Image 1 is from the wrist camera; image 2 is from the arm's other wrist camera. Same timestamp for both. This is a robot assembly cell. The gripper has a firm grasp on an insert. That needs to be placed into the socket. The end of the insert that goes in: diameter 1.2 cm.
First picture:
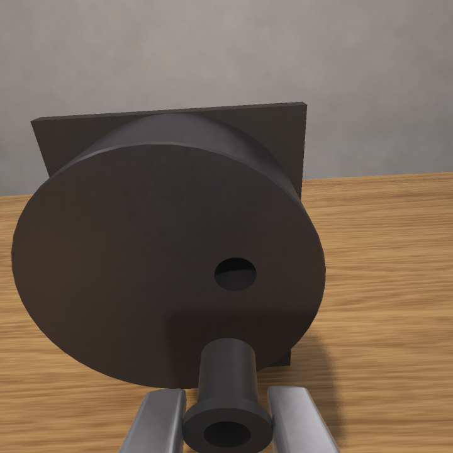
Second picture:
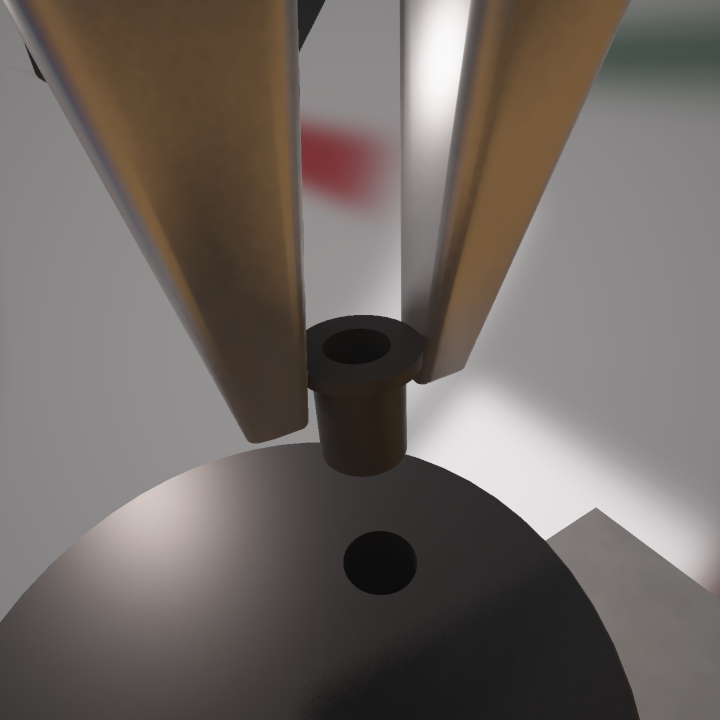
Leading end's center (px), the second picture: (364, 445)
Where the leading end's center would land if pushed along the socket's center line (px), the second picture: (368, 572)
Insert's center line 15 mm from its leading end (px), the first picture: (227, 427)
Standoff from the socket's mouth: 27.9 mm
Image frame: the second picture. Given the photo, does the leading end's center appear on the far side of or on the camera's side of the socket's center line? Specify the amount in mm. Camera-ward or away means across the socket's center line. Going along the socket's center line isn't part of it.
Camera's side, 2.2 mm
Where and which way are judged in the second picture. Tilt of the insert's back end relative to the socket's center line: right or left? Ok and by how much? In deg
Left, 2 deg
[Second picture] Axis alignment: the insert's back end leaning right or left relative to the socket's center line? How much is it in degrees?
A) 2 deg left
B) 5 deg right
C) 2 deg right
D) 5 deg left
A
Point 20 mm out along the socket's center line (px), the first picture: (239, 326)
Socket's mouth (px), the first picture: (235, 274)
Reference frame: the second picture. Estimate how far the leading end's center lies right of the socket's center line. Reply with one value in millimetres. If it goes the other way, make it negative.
-2.0
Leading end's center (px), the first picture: (228, 356)
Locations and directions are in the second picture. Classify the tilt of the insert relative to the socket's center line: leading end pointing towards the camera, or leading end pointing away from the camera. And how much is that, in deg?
Away, 1 deg
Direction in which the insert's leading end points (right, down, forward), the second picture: [0.06, 0.85, 0.52]
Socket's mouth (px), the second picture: (380, 561)
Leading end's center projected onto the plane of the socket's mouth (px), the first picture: (225, 277)
